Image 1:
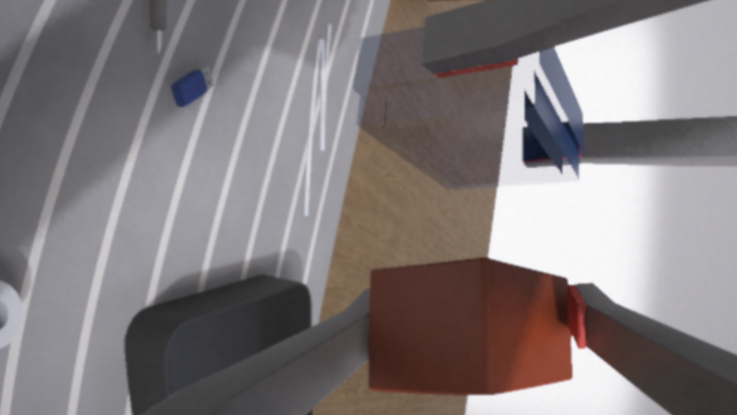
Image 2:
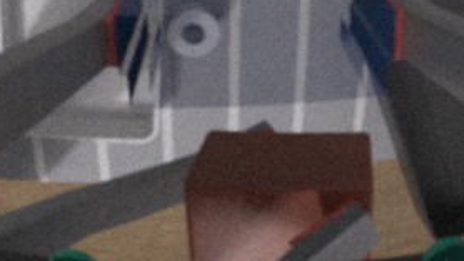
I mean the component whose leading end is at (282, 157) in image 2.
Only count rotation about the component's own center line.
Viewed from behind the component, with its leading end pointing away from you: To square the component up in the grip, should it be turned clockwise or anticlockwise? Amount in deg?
30 deg clockwise
